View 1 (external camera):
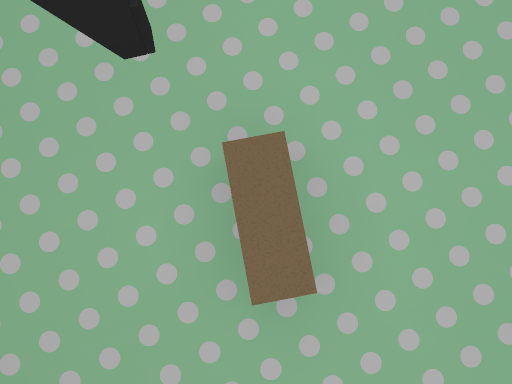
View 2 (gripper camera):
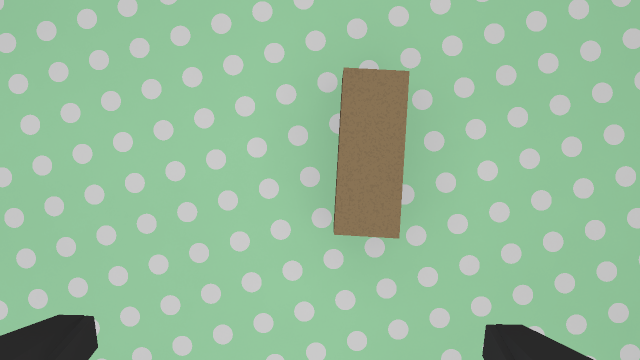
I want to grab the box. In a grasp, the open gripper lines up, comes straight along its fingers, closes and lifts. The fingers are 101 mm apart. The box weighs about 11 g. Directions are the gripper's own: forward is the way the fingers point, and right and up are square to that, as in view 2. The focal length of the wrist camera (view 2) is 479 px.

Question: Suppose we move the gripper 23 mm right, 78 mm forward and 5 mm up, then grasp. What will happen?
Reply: It's held firmly, and lifts cleanly.

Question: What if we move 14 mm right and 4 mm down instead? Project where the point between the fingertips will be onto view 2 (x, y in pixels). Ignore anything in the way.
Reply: (341, 351)
